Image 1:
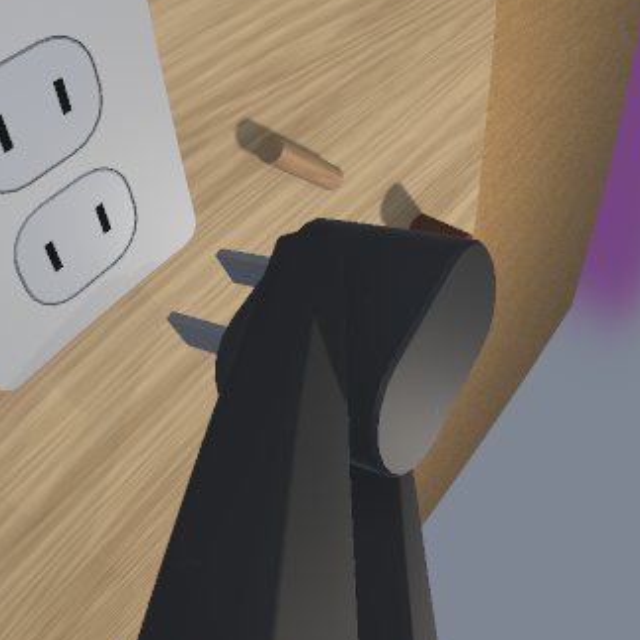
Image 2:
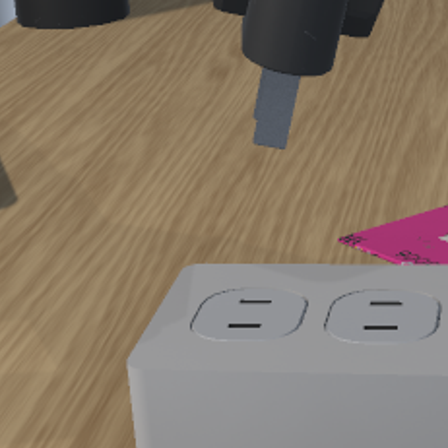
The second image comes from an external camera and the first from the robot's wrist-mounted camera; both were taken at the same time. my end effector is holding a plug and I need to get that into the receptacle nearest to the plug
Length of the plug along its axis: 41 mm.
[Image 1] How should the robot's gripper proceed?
Tilt the plug's back end 11° down in the image and 11° away from the camera, pivoting on its tip. Roll it 10° clockwise, as seen from its back end. Shift the plug 2.0 mm down in the image and 5.5 mm away from the camera. Then slide it straight in.
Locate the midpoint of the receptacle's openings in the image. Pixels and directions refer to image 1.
(78, 237)
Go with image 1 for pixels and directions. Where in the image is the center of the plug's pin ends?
(202, 295)
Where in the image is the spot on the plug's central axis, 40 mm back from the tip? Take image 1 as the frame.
(435, 354)
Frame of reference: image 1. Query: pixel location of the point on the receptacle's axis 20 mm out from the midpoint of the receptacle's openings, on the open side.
(144, 276)
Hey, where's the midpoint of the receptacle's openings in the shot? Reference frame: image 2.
(250, 313)
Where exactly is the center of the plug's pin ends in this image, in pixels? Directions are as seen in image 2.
(268, 133)
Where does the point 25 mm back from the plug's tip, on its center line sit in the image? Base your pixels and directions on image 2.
(294, 5)
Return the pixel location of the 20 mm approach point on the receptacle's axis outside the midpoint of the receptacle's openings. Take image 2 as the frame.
(244, 220)
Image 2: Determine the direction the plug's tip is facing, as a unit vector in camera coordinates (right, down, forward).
[-0.19, 0.80, 0.56]
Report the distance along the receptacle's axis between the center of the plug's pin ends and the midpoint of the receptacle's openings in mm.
37.3 mm
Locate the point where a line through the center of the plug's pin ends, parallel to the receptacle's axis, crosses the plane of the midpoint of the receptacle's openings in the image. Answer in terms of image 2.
(278, 312)
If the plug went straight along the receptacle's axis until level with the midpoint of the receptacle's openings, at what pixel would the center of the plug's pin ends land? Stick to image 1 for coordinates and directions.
(65, 217)
